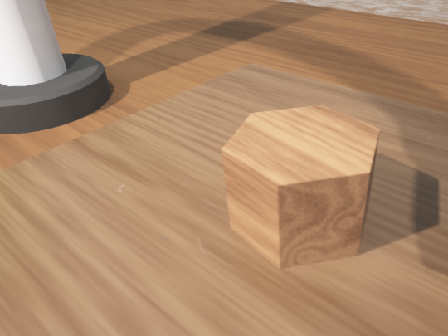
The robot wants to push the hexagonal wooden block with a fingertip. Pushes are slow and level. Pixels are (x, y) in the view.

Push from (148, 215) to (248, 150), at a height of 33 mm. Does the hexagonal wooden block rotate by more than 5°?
Yes
